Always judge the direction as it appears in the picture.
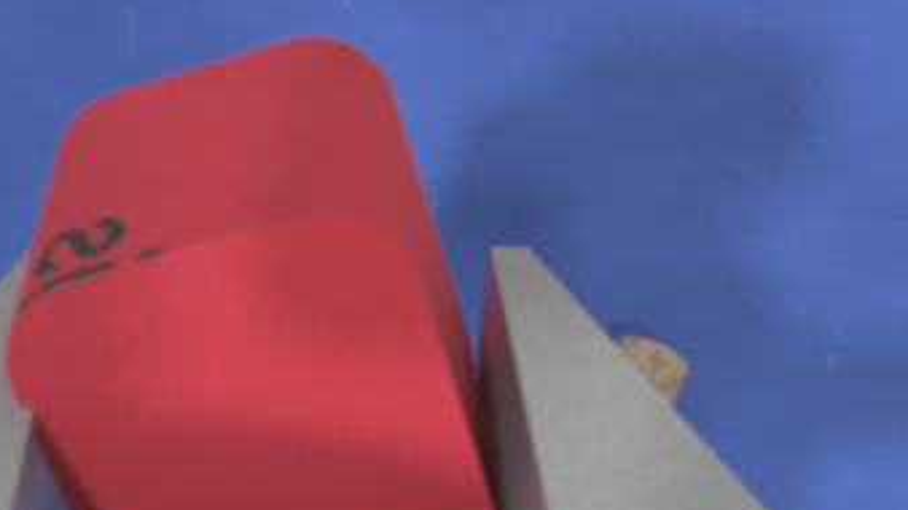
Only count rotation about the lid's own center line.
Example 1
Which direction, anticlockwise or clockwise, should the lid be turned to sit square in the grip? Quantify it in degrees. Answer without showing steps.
18° clockwise

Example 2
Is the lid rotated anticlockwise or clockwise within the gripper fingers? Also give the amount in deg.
18° anticlockwise
